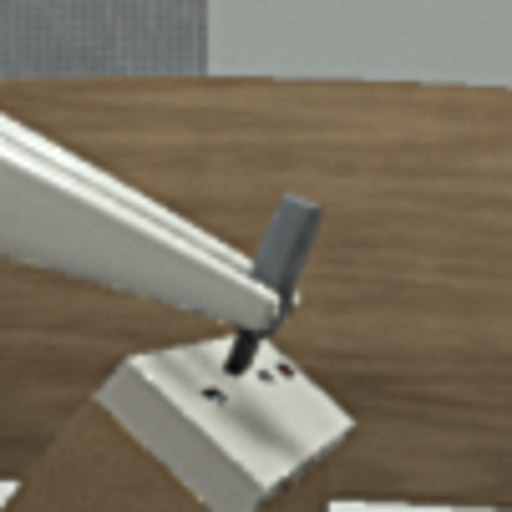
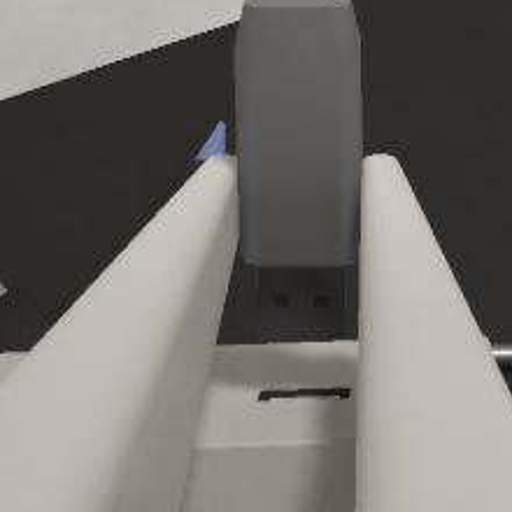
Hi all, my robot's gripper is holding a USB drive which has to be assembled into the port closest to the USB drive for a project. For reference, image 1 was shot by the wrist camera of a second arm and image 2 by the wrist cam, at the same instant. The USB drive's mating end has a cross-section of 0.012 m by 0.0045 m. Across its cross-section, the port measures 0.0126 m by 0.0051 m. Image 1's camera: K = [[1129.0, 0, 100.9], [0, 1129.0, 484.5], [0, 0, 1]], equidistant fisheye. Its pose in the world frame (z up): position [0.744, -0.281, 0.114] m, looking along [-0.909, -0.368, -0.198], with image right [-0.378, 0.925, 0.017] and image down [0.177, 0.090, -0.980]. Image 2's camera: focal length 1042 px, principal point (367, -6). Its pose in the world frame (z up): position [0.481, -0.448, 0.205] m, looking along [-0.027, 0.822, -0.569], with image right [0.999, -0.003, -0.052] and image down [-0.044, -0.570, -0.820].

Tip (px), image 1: (235, 371)
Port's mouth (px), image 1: (214, 395)
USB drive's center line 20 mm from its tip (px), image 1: (264, 299)
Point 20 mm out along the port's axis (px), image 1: (264, 337)
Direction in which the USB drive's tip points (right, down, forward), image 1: [-0.34, 0.87, 0.36]
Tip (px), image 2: (302, 330)
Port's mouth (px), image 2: (304, 394)
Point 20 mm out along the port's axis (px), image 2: (298, 245)
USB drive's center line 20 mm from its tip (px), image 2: (300, 194)
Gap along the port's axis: 8 mm
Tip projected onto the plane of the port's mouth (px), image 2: (305, 394)
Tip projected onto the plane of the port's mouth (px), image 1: (214, 395)
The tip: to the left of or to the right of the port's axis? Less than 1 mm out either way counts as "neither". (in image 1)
neither
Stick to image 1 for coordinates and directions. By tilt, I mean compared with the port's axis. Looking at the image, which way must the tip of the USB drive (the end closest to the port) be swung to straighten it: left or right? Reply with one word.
left
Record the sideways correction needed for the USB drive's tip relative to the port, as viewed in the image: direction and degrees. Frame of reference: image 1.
Left, 18°
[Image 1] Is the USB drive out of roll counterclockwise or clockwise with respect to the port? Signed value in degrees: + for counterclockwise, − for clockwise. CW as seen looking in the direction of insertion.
1
